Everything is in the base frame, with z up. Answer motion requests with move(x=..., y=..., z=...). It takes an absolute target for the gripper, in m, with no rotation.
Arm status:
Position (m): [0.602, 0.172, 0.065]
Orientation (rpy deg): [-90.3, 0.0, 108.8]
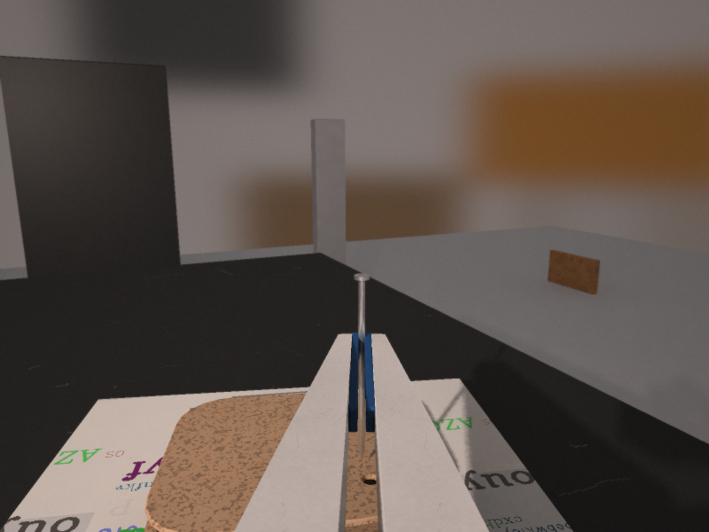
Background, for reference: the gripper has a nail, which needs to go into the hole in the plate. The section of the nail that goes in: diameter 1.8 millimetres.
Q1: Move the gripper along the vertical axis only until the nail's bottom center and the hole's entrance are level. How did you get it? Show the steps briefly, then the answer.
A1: Now at [0.602, 0.172, 0.065]
Move by [0.000, 0.000, -0.002]
x: 0.602 + 0.000 = 0.602
y: 0.172 + 0.000 = 0.172
z: 0.065 - 0.002 = 0.063
So: move(x=0.602, y=0.172, z=0.063)
